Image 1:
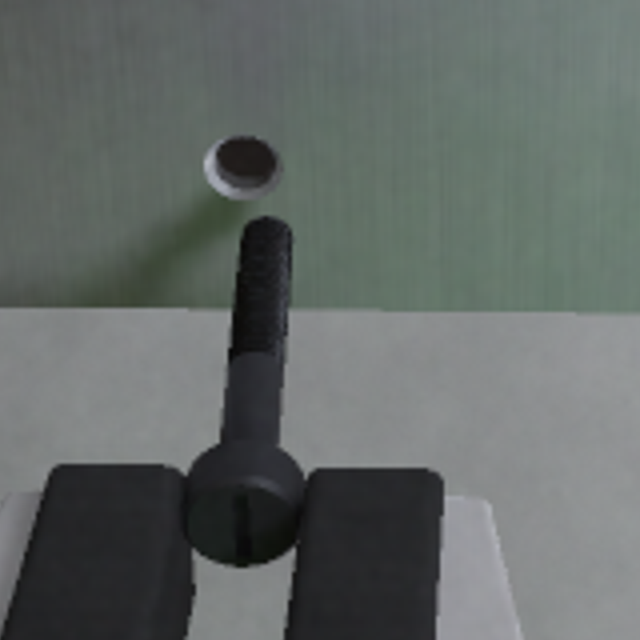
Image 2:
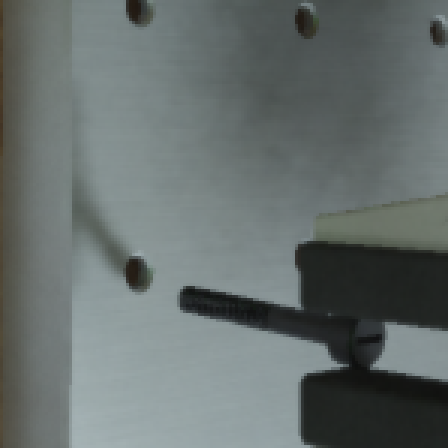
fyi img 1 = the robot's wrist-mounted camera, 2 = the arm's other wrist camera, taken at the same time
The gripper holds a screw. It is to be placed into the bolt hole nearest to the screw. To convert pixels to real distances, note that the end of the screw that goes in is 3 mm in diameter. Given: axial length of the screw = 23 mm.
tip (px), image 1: (267, 236)
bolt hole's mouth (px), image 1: (243, 167)
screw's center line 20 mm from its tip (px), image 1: (245, 485)
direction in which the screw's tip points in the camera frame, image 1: [-0.05, -0.46, 0.88]
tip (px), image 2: (187, 298)
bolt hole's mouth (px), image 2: (139, 272)
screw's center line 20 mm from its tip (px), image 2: (344, 333)
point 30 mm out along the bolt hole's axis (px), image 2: (374, 302)
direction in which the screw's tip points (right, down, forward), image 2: [-0.59, -0.06, 0.81]
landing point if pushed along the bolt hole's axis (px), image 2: (139, 291)
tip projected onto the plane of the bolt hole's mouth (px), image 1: (280, 167)

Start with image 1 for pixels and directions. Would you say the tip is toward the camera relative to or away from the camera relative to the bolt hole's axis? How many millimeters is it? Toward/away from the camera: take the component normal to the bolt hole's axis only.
toward, 1 mm

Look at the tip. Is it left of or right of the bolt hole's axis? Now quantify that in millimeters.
right, 2 mm

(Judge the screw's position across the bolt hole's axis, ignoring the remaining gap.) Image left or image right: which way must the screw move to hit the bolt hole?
Image left

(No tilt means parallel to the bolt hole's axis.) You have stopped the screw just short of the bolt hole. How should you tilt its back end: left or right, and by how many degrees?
Left, 3°
